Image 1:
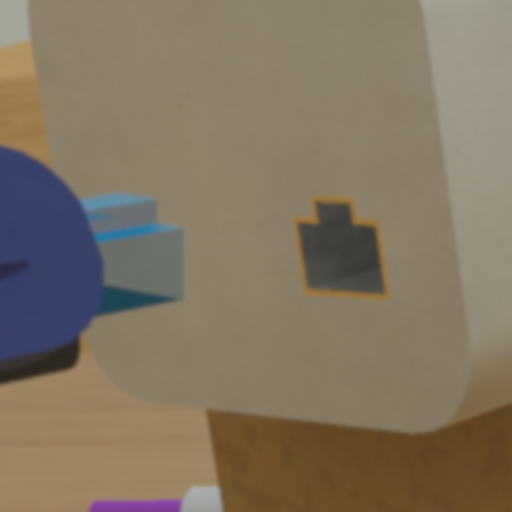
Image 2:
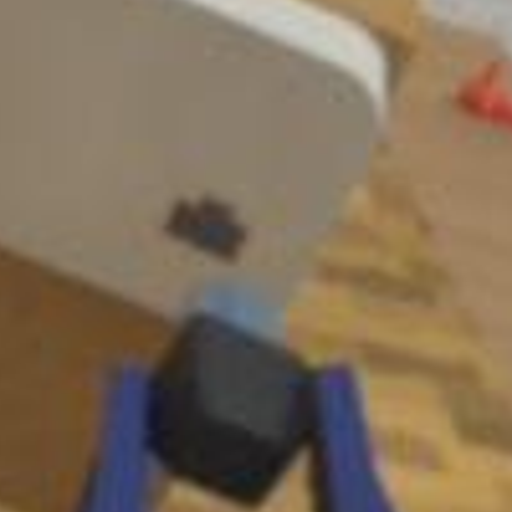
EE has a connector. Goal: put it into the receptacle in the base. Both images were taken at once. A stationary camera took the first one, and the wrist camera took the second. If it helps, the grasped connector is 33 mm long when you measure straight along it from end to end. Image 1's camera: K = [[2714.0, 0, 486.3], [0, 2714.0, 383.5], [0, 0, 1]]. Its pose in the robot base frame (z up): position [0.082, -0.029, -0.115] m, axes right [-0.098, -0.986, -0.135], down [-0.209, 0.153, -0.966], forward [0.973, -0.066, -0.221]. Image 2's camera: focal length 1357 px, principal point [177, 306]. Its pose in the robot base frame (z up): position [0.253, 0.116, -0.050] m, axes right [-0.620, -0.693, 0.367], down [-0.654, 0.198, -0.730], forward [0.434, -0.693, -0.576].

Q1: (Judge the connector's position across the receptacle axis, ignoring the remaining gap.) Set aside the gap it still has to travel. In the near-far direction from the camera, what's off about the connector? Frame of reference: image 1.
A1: It's too near the camera.
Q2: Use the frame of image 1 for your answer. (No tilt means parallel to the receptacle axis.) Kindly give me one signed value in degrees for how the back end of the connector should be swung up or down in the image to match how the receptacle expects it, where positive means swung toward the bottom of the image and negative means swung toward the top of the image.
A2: +4°
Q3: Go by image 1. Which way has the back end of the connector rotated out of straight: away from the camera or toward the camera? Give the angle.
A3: Toward the camera, 8°
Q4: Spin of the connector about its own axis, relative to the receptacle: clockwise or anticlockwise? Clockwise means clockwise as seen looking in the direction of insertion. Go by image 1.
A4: clockwise
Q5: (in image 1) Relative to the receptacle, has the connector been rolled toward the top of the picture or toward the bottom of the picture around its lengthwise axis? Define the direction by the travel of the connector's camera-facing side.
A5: down
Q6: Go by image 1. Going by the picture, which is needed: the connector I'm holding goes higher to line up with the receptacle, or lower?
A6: lower
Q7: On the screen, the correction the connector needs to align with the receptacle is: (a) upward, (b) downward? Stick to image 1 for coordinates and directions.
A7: (b) downward
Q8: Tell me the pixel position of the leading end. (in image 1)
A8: [140, 255]
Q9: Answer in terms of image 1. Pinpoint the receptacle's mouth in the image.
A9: [341, 257]
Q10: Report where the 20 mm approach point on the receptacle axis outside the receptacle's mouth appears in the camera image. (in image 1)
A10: [184, 304]
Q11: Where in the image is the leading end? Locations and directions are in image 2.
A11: [223, 309]
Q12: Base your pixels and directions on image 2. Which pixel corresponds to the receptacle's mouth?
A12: [205, 230]
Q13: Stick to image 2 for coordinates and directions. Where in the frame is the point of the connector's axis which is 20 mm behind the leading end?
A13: [228, 396]
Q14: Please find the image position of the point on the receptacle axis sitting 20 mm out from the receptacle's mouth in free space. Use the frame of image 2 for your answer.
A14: [186, 303]
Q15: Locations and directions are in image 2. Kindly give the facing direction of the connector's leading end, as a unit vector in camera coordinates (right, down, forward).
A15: [0.00, -0.54, 0.84]
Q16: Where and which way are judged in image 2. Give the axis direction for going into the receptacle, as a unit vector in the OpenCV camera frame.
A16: [0.15, -0.56, 0.81]
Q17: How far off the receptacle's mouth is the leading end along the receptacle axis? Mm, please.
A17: 27 mm
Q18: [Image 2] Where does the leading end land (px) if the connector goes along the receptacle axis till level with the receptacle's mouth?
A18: [245, 208]
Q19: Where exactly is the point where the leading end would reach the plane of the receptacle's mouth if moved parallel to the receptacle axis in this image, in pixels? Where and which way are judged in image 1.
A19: [357, 195]
